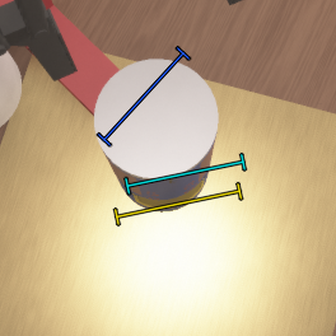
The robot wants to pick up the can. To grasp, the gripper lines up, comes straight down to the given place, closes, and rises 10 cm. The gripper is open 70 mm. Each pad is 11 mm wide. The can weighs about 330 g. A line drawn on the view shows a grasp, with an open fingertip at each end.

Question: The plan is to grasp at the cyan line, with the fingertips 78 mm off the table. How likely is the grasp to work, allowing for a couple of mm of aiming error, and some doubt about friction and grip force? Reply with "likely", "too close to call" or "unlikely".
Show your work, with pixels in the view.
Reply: Open fingertips: (127, 185) and (243, 161)
Way in: a finger hits the can at (116, 161).
Answer: unlikely
